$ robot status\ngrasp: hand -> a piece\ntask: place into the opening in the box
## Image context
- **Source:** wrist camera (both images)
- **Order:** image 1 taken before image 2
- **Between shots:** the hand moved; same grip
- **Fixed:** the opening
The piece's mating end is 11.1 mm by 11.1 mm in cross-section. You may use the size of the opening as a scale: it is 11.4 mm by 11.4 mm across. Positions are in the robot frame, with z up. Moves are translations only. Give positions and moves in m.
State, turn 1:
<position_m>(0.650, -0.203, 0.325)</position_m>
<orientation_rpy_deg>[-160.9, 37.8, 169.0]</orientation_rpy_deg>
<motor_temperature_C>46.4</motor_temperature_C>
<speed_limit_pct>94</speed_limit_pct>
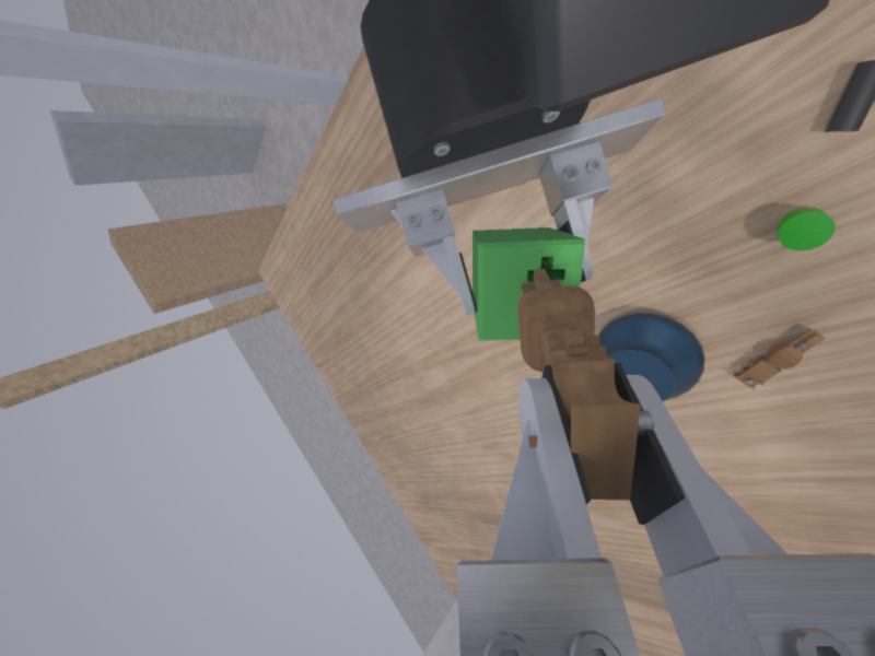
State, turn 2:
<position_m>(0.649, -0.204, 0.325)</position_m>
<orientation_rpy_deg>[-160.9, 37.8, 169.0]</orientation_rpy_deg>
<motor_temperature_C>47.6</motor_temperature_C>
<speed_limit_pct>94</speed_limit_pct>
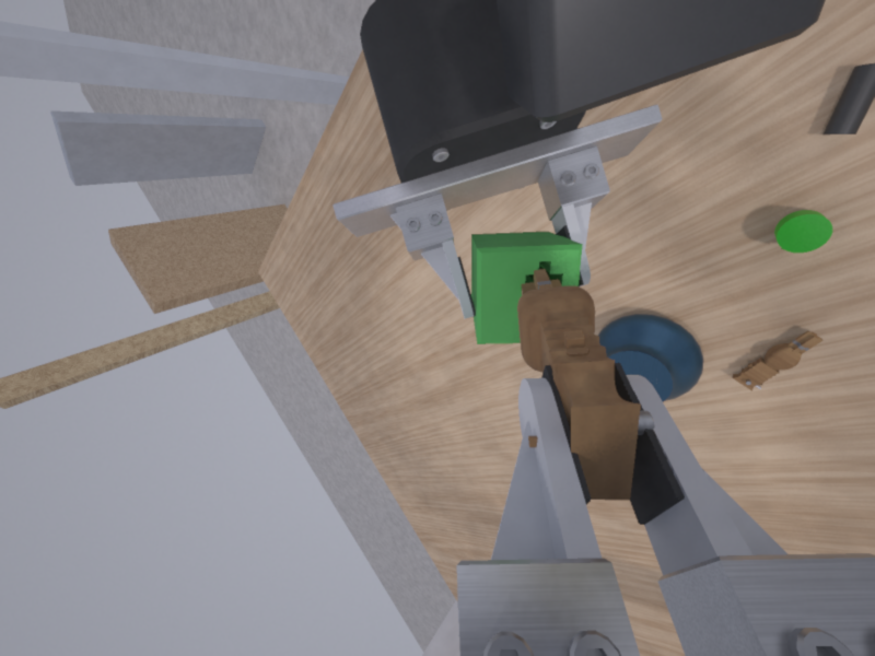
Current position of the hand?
(0.649, -0.204, 0.325)
